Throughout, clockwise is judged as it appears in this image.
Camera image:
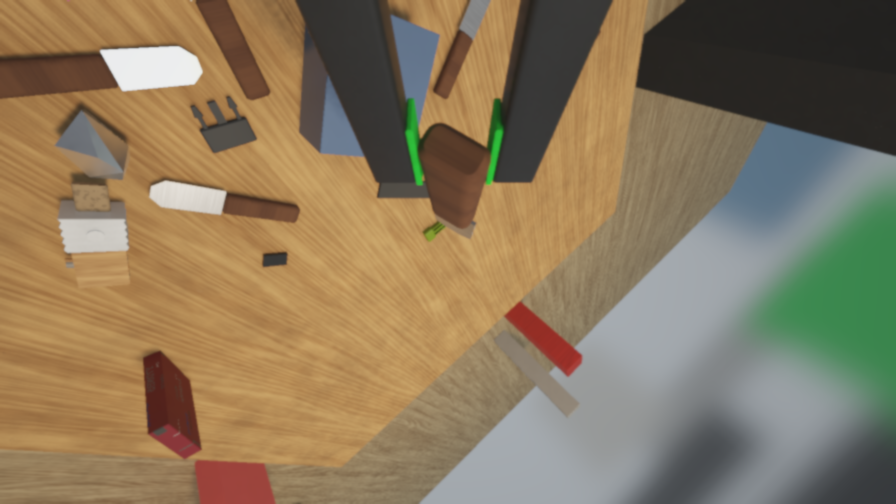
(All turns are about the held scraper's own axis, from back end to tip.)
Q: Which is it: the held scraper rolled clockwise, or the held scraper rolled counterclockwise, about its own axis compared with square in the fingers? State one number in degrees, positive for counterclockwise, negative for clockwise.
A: -31.1

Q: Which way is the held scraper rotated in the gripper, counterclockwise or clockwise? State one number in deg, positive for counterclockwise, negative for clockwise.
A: -31.1
